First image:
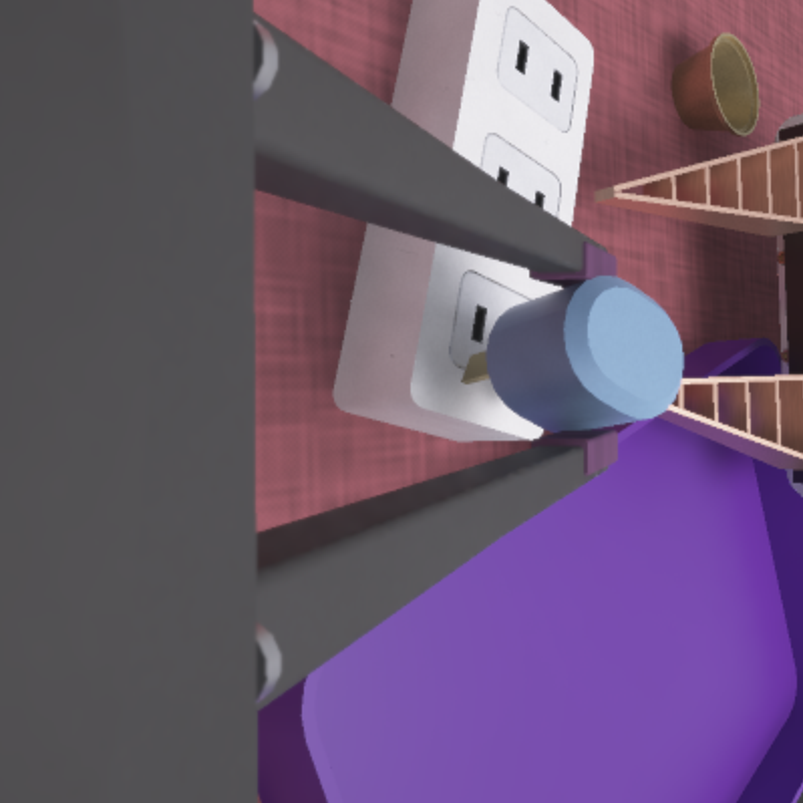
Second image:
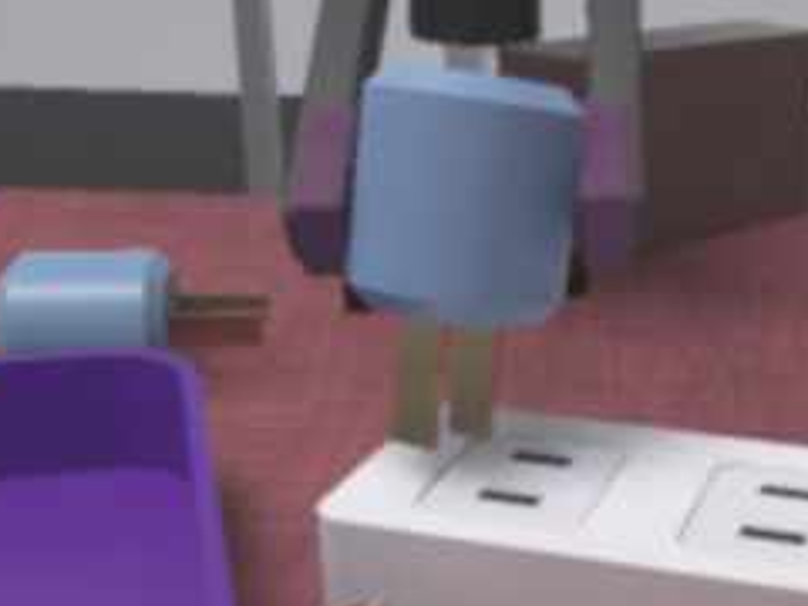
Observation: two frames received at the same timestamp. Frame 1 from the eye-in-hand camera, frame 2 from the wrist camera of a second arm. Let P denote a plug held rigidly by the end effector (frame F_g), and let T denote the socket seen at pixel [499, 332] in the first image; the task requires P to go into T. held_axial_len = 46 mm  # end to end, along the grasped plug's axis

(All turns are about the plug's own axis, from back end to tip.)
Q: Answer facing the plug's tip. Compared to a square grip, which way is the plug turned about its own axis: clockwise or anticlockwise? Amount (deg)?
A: 27.5° anticlockwise
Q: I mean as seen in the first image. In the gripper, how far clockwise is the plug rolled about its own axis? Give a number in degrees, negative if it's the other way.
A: 27.5
